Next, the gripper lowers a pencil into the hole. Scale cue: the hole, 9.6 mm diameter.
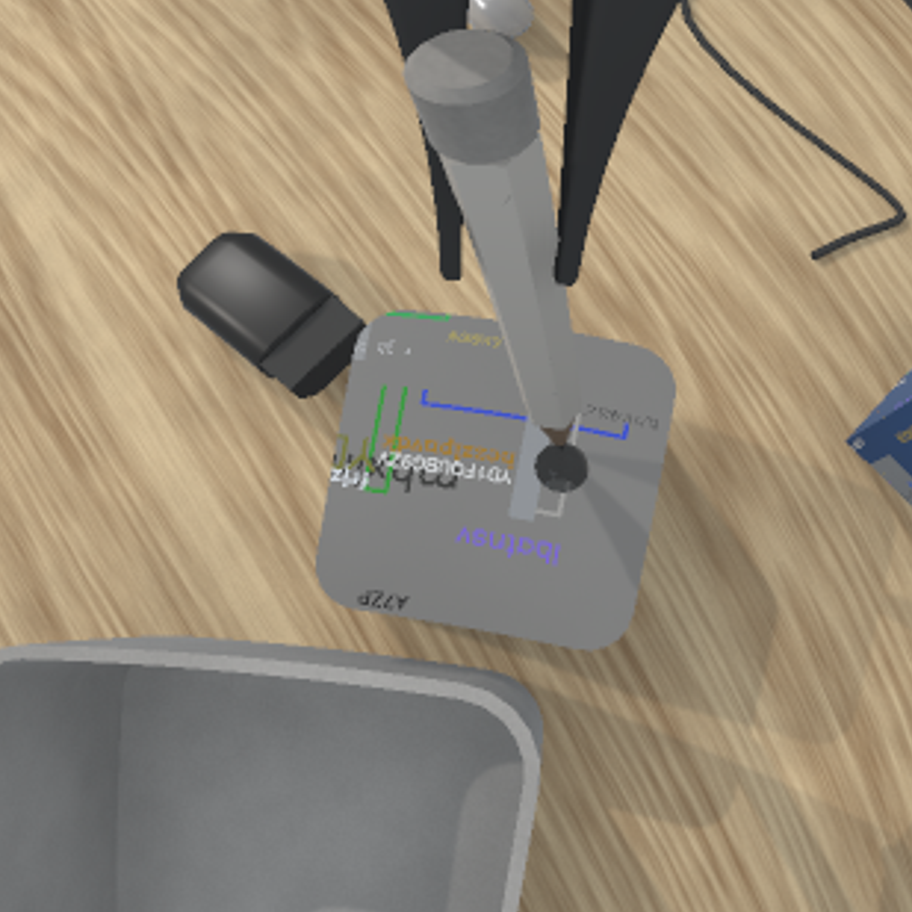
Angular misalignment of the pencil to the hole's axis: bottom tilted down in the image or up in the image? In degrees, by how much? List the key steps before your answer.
Bottom at (561, 448)
50 mm back along its center line: (535, 327)
If it were straight, that would be at (565, 363)
The difference has a component of 35.6 px up in the image
At about 7.09 px/mm, that's 35.6 / 7.09 = 5.0 mm
Its rear end leans asin(5.0 / 50) = 6° that way, so its bottom points down in the image
Answer: down, 6°
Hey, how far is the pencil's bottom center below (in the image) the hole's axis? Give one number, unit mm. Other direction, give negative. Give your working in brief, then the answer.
Bottom at (561, 448), hole at (561, 467)
Gap along the axis ≈ 1.5 mm
Pushed straight in, it lands at (561, 449)
Its miss has a component of 17.4 px up in the image
Scale that way ≈ 5.19 px/mm
Offset = 17.4 / 5.19 = 3.4 mm
Answer: -3.4
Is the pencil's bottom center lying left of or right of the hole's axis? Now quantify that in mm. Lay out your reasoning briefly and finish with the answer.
Bottom at (561, 448), hole at (561, 467)
Gap along the axis ≈ 1.5 mm
Pushed straight in, it lands at (561, 449)
Its miss has a component of 0.4 px left
Scale that way ≈ 5.65 px/mm
Offset = 0.4 / 5.65 = 0.1 mm
Answer: left, 0.1 mm
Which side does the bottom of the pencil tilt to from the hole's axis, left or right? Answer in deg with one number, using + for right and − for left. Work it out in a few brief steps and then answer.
Bottom at (561, 448)
50 mm back along its center line: (535, 327)
If it were straight, that would be at (565, 363)
The difference has a component of 30.0 px left
At about 8.26 px/mm, that's 30.0 / 8.26 = 3.6 mm
Its rear end leans asin(3.6 / 50) = 4° that way, so its bottom points right
Answer: 4
